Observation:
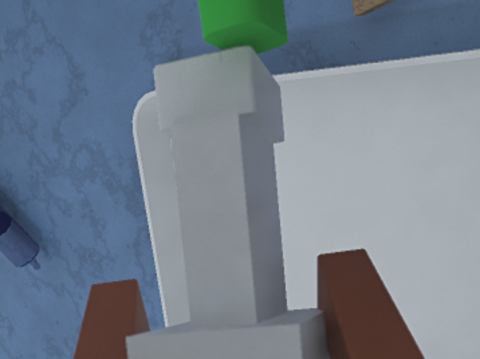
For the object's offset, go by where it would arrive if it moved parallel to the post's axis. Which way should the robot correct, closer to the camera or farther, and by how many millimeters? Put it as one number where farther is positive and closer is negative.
-10 mm
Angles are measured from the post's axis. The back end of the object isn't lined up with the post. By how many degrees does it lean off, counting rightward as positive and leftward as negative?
-3.1°
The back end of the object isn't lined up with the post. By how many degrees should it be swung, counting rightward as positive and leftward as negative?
+3.1°
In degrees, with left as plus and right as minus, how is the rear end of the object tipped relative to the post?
+3.1°
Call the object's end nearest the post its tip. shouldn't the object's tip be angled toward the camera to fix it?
yes
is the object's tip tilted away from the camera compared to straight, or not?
yes
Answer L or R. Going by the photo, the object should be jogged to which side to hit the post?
R
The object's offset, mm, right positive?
-4 mm
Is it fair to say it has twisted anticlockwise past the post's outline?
No
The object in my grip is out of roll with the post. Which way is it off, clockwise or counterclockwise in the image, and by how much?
Clockwise, by 8.9°.
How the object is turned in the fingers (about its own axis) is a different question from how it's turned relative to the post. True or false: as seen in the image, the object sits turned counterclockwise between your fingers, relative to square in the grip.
True
